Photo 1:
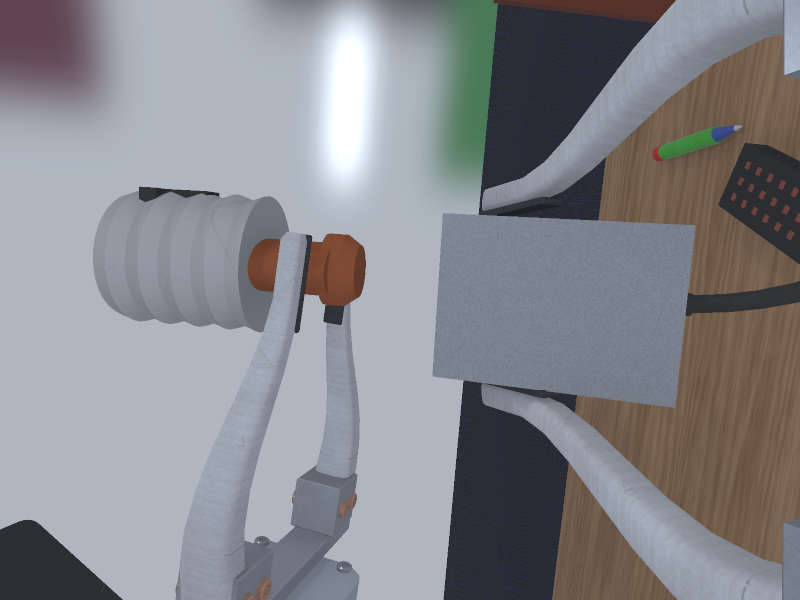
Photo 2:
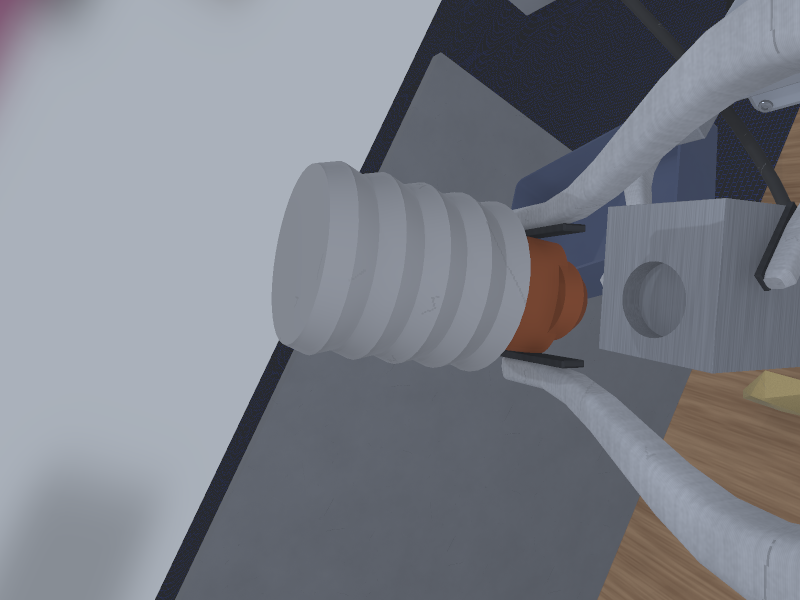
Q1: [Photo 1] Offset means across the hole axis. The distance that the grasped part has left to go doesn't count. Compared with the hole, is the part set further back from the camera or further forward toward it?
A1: Further back

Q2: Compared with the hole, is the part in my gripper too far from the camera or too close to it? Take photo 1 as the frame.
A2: It's too far from the camera.

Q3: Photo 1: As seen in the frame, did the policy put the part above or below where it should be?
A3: Above

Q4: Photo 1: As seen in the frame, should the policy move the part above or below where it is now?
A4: Below

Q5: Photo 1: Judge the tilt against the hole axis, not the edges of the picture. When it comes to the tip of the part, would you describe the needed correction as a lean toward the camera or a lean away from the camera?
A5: Toward

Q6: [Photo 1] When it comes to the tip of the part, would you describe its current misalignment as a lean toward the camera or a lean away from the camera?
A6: Away

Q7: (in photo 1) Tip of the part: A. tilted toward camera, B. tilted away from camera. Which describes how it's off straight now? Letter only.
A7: B
